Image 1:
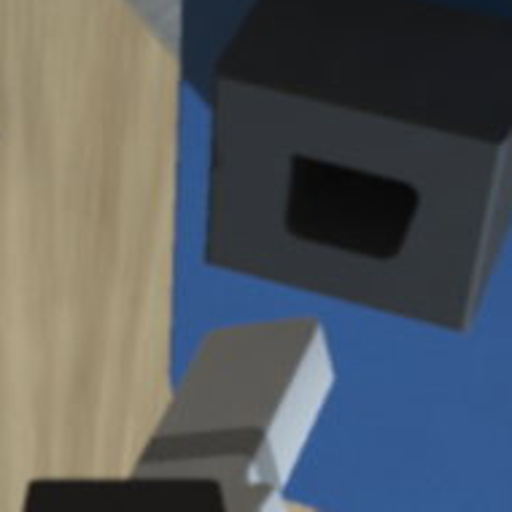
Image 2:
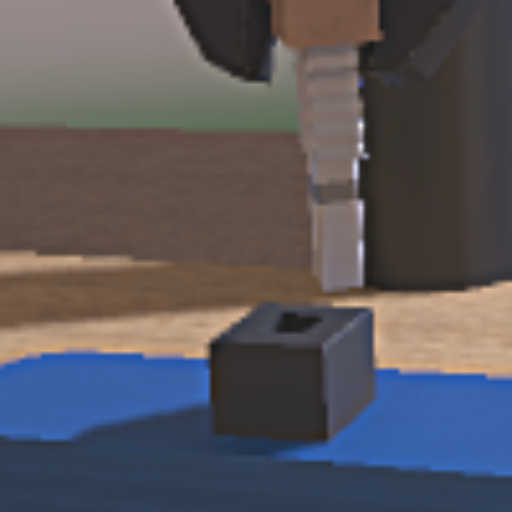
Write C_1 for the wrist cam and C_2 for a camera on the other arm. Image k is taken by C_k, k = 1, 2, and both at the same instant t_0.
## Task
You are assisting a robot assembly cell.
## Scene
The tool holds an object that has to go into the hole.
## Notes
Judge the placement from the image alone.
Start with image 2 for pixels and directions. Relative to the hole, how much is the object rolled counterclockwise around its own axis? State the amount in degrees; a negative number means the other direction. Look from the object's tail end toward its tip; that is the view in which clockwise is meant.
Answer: 27
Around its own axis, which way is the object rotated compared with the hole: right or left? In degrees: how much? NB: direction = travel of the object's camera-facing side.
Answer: right, 27°
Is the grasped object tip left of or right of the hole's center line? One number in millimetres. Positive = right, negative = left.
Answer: 6.6
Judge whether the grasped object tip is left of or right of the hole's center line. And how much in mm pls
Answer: right, 6.6 mm
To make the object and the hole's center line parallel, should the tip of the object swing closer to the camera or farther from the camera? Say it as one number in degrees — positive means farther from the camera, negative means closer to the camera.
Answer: 0
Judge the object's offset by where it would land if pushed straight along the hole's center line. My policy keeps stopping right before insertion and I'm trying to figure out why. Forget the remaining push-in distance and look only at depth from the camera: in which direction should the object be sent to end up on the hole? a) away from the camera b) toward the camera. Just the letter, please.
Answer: a
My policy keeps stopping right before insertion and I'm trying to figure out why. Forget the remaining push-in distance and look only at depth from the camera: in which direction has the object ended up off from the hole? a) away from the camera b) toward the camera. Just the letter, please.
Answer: b
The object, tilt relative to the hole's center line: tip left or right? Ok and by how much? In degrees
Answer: right, 1°
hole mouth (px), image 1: (344, 209)
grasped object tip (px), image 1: (276, 353)
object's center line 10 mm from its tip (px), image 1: (225, 453)
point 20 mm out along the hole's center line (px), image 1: (243, 411)
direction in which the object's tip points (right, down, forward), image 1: [0.35, -0.70, 0.62]
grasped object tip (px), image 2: (340, 281)
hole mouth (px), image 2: (291, 323)
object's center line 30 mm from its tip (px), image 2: (324, 44)
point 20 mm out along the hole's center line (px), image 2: (282, 172)
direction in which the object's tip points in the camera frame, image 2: [0.07, 0.94, 0.32]
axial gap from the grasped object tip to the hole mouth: 6.5 mm
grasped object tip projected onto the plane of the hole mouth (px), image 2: (342, 330)
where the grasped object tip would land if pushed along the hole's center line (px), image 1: (306, 293)
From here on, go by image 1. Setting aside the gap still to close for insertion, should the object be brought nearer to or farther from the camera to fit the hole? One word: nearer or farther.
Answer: nearer
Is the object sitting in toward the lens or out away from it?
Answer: out
